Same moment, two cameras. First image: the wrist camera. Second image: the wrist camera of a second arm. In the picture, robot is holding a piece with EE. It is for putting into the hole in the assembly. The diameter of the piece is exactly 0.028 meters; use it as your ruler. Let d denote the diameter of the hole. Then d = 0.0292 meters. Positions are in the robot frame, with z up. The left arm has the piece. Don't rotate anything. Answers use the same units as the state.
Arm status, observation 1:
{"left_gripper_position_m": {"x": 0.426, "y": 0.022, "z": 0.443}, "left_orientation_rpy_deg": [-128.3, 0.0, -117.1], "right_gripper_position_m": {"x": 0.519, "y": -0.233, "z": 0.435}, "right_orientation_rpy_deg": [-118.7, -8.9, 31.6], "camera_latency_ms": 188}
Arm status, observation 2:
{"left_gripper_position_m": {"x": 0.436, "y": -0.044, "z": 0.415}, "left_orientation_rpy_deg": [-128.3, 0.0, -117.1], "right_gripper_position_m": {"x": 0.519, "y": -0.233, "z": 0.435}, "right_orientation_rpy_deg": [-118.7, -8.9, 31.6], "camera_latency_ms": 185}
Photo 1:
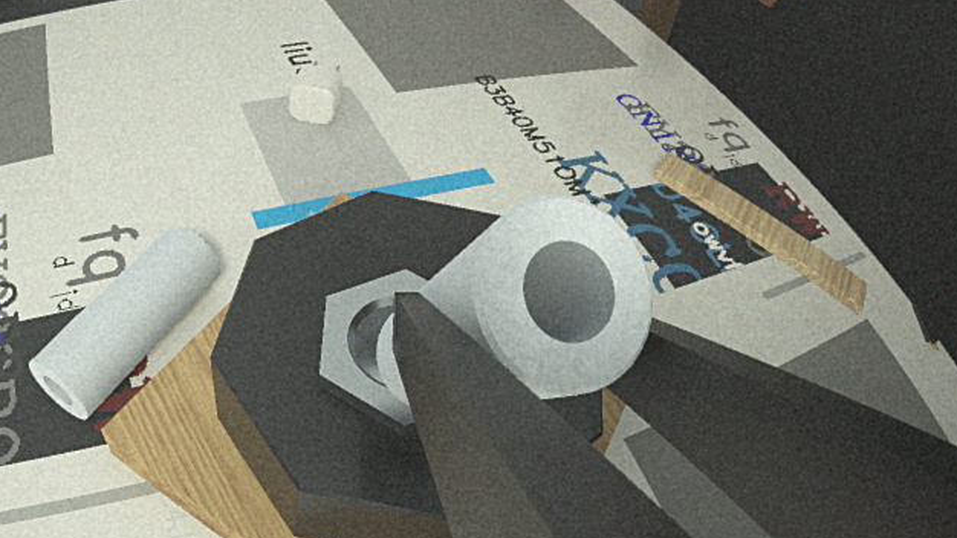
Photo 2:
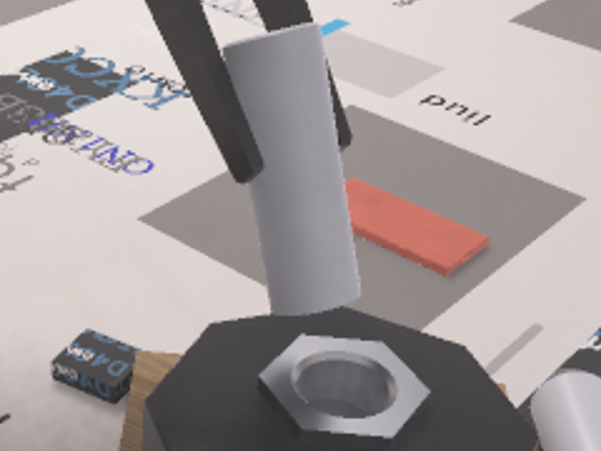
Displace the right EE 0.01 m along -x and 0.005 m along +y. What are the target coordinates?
{"x": 0.509, "y": -0.228, "z": 0.435}
